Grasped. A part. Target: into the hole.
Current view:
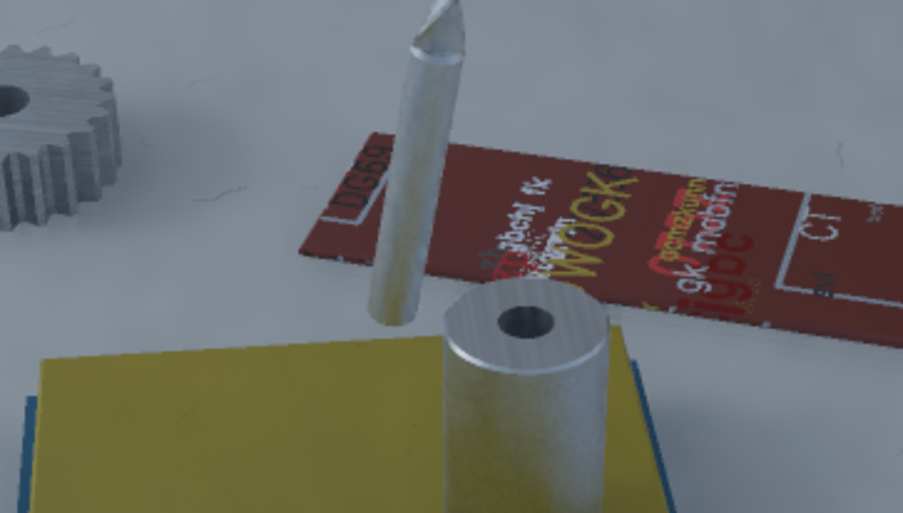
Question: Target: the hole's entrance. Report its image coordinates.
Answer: [526, 322]
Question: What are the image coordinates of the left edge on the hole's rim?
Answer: [497, 322]
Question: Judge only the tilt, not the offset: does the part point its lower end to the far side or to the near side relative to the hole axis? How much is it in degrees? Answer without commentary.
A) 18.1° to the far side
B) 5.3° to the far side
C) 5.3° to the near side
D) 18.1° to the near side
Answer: B
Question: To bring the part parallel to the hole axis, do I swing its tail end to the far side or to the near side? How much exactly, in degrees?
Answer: Far side, 5.3°
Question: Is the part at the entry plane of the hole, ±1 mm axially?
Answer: Yes
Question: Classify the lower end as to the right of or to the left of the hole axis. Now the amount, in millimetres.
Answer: Left, 15.1 mm
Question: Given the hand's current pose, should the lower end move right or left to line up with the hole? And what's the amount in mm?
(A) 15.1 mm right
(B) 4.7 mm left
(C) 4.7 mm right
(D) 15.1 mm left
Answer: A
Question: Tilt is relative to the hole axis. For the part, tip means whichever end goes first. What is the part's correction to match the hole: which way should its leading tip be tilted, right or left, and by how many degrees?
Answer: Right, 8.9 degrees
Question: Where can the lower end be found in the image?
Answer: [391, 313]
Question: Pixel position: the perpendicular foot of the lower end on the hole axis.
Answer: [526, 318]
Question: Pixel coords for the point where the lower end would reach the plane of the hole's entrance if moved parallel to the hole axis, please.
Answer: [391, 317]
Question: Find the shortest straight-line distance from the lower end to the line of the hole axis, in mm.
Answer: 15.1 mm
